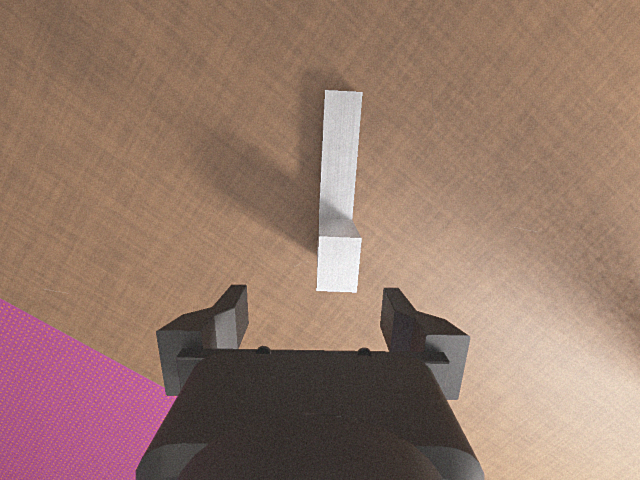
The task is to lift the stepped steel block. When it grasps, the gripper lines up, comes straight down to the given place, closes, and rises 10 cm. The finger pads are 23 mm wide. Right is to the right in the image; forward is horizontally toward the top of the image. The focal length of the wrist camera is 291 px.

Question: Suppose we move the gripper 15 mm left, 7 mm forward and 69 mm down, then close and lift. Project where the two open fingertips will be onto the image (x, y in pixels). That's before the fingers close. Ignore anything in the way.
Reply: (248, 249) and (341, 251)

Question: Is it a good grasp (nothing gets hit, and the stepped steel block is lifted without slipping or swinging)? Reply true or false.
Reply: false

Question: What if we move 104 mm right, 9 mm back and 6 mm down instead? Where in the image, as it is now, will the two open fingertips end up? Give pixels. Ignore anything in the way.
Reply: (444, 313) and (569, 315)

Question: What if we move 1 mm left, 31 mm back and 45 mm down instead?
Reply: (265, 311) and (364, 313)

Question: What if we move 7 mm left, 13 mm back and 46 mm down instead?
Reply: (254, 287) and (356, 289)

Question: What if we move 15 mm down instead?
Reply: (253, 291) and (376, 294)

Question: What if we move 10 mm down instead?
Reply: (252, 295) and (377, 297)

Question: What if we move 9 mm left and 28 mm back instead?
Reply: (234, 352) and (361, 354)

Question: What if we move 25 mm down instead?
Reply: (257, 283) and (372, 285)

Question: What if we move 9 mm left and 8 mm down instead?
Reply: (235, 297) and (362, 300)
